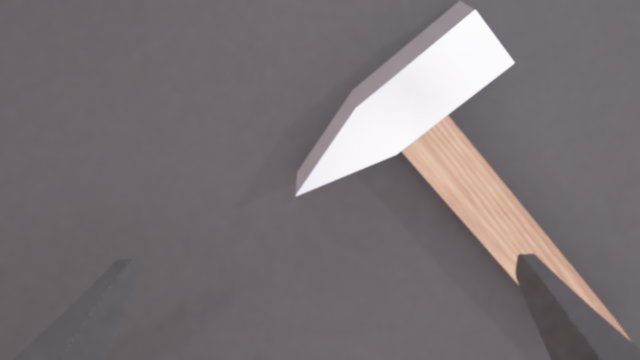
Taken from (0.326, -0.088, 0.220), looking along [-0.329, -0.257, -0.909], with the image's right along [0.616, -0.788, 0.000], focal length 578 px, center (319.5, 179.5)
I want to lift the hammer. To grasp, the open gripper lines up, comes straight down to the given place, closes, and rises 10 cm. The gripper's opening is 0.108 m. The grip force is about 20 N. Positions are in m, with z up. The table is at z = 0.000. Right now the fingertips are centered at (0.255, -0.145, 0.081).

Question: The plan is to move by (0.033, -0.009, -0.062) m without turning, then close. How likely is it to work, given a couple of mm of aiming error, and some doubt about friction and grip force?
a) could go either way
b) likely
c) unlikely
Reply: a
